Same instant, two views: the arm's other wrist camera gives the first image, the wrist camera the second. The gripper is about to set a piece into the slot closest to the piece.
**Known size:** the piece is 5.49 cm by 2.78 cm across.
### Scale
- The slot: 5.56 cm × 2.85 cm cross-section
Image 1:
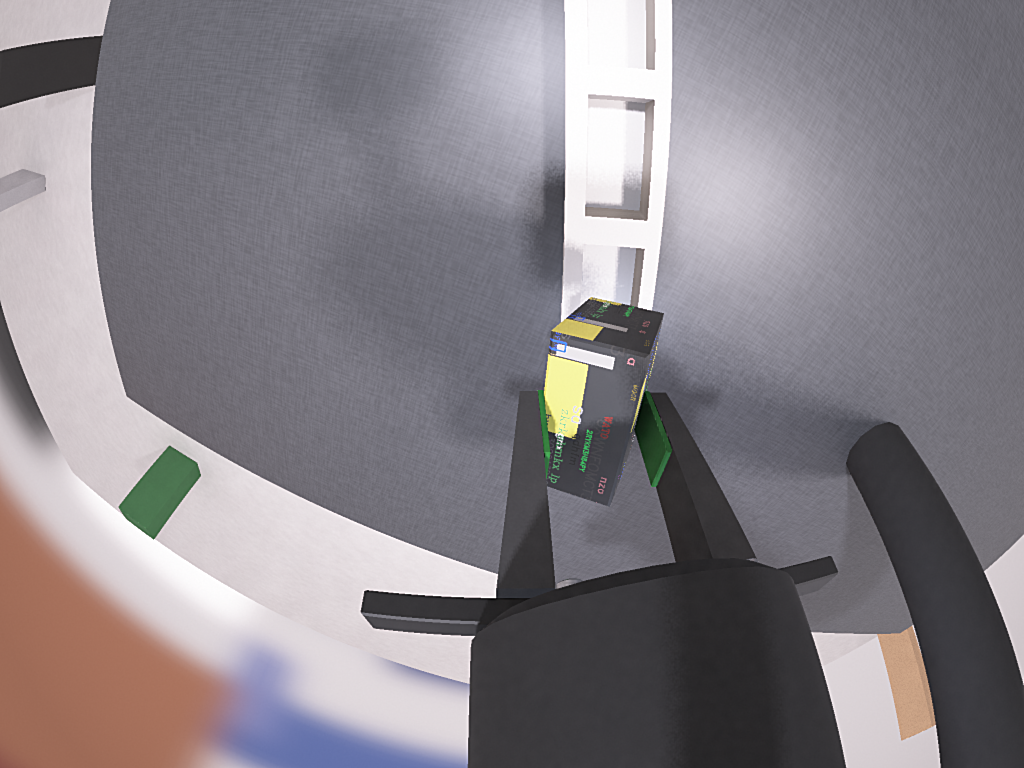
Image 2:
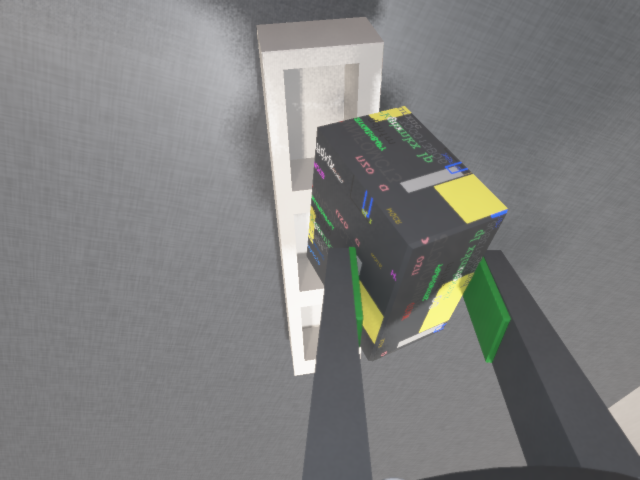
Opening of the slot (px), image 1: [609, 301]
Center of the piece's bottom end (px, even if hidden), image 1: [615, 371]
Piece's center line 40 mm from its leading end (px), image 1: [588, 419]
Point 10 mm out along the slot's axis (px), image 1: [611, 309]
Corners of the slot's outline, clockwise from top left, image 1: [583, 244], [644, 248], [631, 352], [577, 348]
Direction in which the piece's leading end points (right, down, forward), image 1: [0.42, -0.40, 0.81]
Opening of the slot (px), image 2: [322, 133]
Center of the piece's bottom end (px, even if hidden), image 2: [348, 187]
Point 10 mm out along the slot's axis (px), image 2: [326, 146]
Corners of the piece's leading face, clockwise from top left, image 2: [318, 127], [399, 107], [370, 230], [307, 251]
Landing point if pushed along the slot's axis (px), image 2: [322, 113]
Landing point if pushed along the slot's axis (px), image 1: [607, 317]
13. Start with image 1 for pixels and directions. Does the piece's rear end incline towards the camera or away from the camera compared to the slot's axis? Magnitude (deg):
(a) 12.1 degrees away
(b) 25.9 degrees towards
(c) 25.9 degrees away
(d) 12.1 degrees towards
d
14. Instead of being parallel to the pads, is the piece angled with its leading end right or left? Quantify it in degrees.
Right, 25.9 degrees
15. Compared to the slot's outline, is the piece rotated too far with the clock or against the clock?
with
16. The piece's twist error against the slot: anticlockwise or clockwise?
The twist error is clockwise.
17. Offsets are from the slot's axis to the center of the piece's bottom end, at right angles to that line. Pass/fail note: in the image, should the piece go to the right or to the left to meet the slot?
To the right
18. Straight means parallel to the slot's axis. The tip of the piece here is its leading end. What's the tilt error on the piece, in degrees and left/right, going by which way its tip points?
14.3° right
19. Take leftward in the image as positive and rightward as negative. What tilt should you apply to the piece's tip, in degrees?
14.3°
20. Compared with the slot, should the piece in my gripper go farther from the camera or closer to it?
It should go closer to the camera.
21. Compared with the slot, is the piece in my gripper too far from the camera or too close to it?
It's too far from the camera.
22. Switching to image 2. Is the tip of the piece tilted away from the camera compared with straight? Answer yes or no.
no
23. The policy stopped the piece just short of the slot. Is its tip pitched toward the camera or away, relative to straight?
Its tip is pitched toward the camera.
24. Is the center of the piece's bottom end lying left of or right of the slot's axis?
Right
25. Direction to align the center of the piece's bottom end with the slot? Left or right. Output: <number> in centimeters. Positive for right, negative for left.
-0.26
